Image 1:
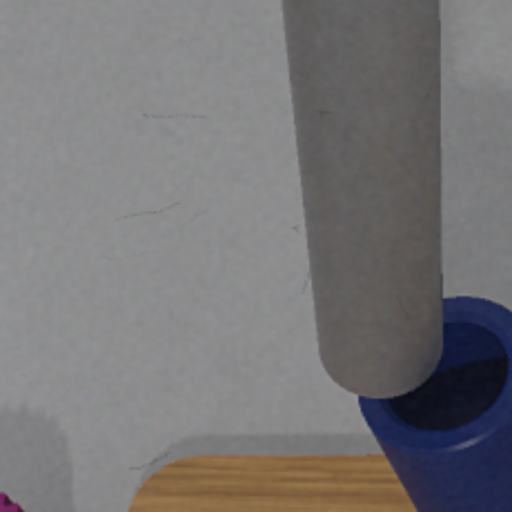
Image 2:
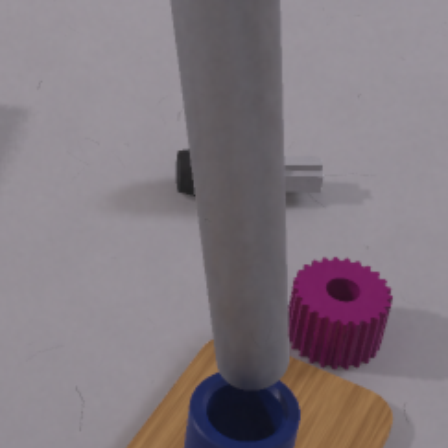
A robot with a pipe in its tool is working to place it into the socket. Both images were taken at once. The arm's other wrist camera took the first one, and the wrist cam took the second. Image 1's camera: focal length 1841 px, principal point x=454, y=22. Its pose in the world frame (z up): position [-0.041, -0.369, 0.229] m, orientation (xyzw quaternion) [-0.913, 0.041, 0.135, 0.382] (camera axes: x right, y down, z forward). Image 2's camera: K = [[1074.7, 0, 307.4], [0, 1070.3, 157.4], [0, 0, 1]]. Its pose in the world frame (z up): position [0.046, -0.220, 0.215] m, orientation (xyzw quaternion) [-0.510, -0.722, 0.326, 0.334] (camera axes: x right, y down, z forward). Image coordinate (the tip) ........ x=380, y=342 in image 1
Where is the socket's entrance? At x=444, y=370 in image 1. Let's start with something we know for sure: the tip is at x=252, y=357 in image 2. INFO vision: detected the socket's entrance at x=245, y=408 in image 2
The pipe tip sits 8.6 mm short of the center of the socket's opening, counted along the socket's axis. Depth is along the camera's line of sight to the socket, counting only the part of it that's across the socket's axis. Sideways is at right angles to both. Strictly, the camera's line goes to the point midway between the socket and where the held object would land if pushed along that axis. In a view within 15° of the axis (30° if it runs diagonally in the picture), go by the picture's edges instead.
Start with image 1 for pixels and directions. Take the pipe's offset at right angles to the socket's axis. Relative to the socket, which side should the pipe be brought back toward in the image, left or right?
Right

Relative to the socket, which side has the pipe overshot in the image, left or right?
Left

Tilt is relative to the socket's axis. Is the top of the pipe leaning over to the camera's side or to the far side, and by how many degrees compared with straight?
To the camera's side, 11 degrees.

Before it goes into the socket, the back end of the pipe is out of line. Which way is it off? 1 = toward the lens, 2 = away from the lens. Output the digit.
1

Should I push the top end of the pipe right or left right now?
Left

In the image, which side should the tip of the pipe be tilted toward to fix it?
Right
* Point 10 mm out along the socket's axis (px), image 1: x=419, y=321
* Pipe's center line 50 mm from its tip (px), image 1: x=364, y=62
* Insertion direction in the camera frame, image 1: [0.28, 0.69, 0.67]
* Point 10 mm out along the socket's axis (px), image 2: x=251, y=372
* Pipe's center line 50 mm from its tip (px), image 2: x=240, y=196
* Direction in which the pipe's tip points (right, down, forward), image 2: [0.00, 0.65, 0.76]
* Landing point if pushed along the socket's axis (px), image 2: x=247, y=388
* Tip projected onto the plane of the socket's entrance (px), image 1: x=403, y=385

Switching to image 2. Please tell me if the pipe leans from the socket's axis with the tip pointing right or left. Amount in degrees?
Right, 7 degrees

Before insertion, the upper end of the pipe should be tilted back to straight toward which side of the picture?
Right
